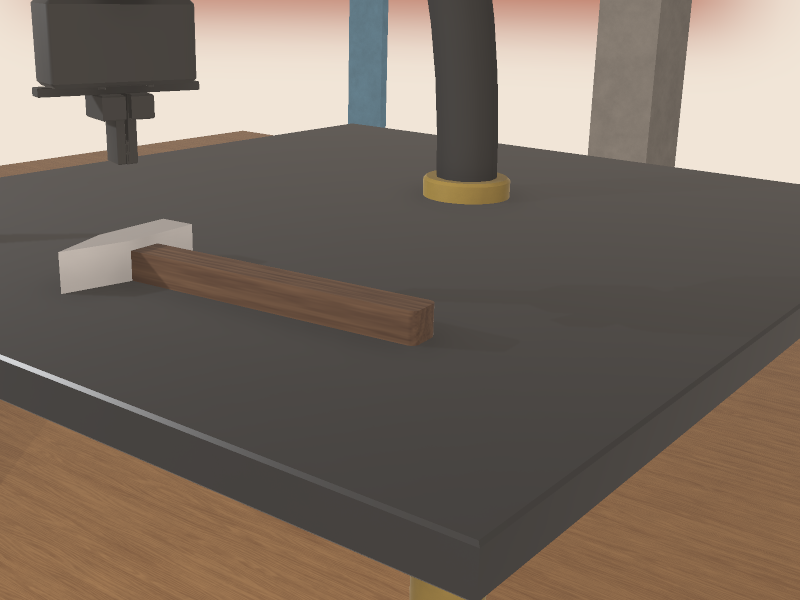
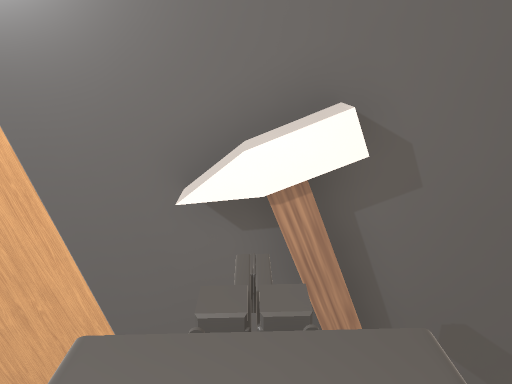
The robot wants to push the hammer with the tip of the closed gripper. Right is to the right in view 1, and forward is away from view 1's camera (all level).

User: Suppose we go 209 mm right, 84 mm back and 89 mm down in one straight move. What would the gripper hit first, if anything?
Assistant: The hammer
